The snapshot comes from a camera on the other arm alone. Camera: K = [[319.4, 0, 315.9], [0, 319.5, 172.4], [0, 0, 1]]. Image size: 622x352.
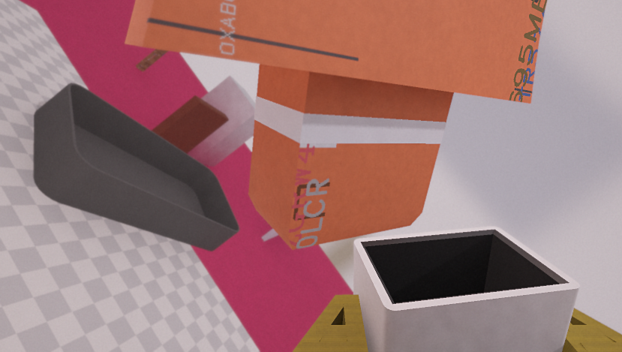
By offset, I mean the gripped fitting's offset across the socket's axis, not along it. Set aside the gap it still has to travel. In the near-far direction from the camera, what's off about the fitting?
It's too near the camera.

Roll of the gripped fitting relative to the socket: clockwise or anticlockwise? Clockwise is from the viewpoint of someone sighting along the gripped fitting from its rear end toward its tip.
anticlockwise

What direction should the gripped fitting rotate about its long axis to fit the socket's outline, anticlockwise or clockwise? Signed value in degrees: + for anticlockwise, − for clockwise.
-25

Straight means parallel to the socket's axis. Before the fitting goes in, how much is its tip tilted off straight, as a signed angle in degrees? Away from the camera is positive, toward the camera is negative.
-3°

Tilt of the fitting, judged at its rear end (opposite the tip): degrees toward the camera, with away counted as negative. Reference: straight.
-3°
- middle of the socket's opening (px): [452, 259]
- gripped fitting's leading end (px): [335, 218]
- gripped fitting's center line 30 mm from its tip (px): [371, 10]
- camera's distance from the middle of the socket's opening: 6.4 cm
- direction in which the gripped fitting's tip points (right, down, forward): [-0.14, 0.94, 0.30]
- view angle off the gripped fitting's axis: 65°
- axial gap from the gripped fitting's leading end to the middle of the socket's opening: 10.7 mm
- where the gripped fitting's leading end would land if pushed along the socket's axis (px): [335, 275]
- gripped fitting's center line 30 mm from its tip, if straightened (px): [333, 7]
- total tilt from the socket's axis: 10°
